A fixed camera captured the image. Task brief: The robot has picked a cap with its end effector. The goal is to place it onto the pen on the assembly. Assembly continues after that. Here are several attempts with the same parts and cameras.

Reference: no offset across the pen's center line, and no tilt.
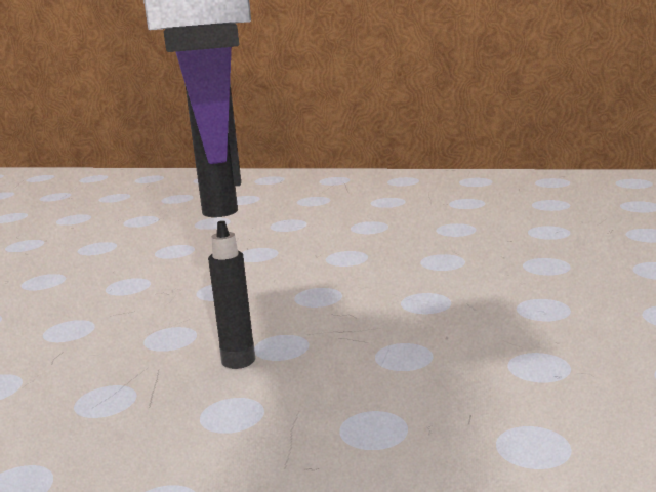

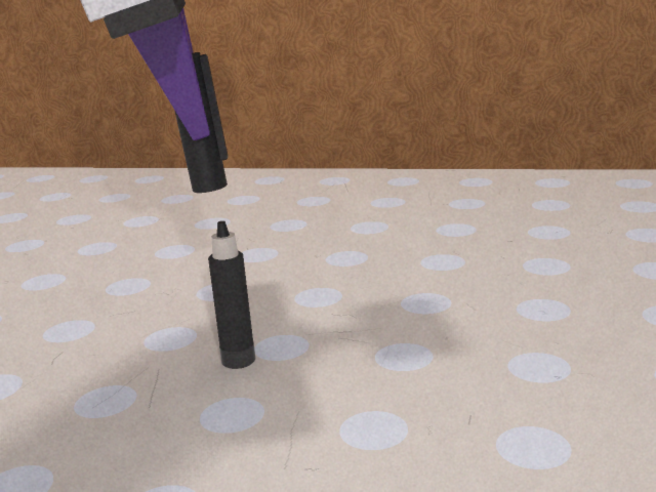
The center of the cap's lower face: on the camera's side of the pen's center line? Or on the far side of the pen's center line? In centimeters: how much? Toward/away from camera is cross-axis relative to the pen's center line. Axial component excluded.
Far side, 0.80 cm

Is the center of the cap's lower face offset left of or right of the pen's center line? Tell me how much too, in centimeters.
Left, 0.26 cm

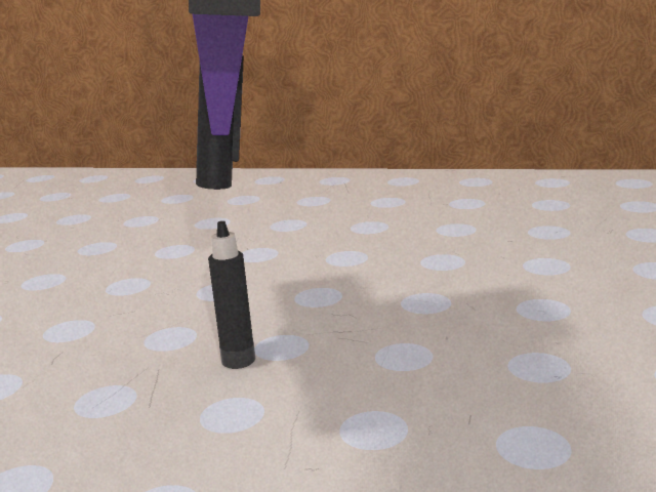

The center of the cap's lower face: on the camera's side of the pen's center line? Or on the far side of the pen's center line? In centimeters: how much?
Far side, 0.67 cm

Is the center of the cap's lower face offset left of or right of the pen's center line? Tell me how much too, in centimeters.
Left, 0.11 cm

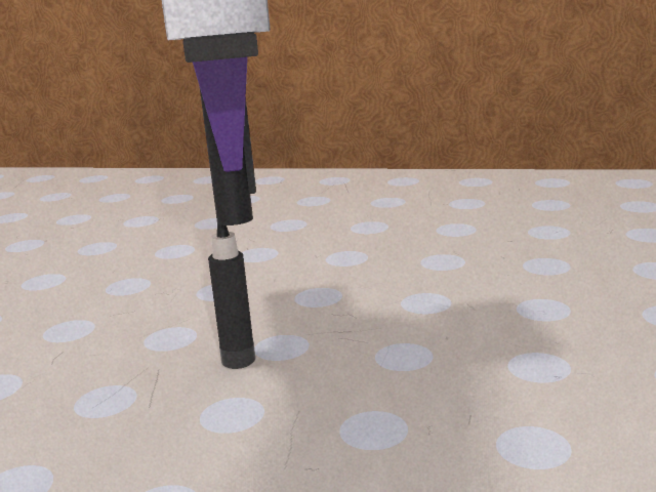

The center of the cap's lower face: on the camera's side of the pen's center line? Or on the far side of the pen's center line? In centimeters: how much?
Camera's side, 0.41 cm

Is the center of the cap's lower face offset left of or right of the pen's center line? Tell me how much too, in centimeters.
Right, 0.51 cm

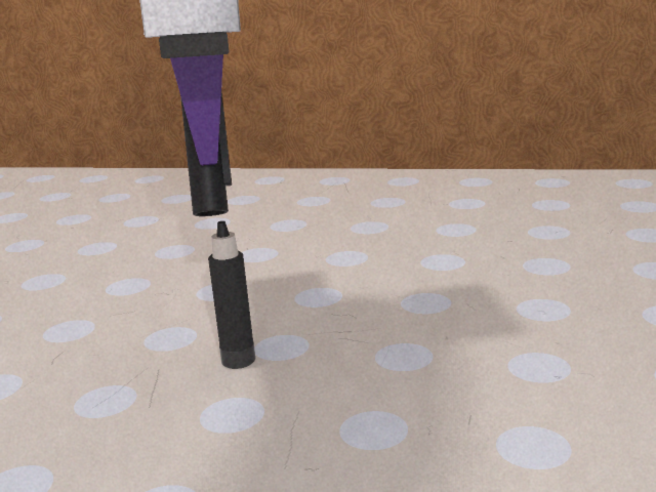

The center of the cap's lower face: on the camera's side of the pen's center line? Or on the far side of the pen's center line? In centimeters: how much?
Far side, 0.30 cm

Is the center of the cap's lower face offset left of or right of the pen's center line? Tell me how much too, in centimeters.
Left, 0.35 cm

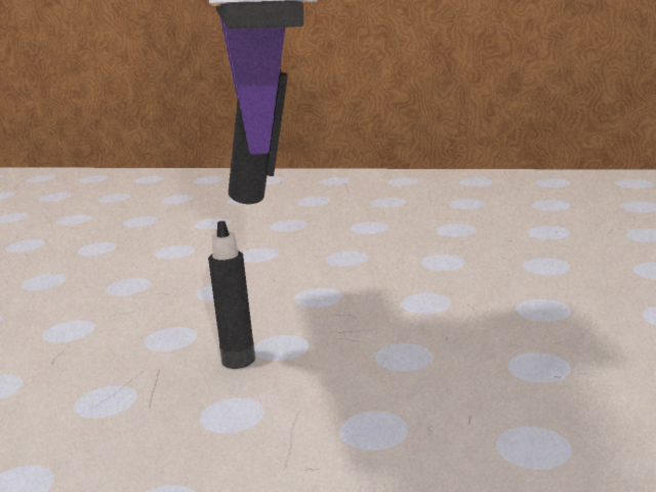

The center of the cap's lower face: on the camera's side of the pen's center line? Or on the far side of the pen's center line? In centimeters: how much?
Camera's side, 0.36 cm

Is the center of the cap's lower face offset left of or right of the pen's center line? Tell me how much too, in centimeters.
Right, 1.02 cm
